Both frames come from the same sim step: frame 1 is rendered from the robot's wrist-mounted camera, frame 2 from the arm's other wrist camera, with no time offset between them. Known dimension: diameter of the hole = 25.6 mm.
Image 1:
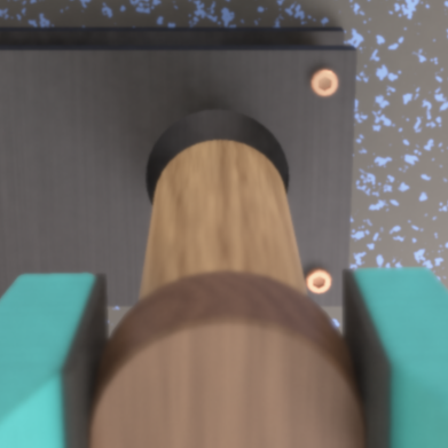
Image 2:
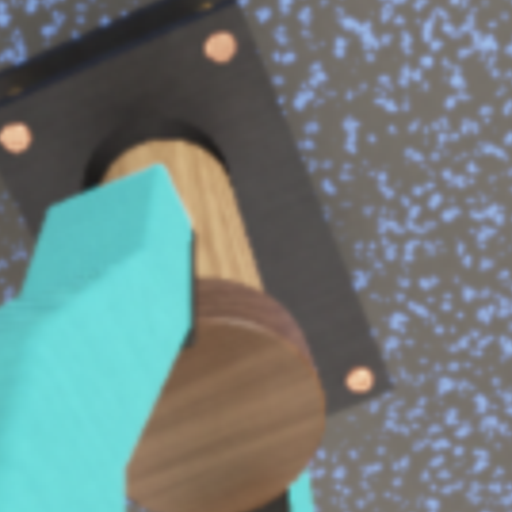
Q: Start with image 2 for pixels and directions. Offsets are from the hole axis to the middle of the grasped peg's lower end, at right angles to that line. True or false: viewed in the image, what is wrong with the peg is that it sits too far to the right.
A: True

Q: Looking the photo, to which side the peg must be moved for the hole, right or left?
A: Left

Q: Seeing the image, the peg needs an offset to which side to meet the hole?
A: The left

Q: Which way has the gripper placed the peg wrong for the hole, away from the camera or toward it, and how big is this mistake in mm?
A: Toward the camera, 0.7 mm.

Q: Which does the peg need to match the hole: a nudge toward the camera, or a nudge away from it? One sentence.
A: It needs a nudge away from the camera.
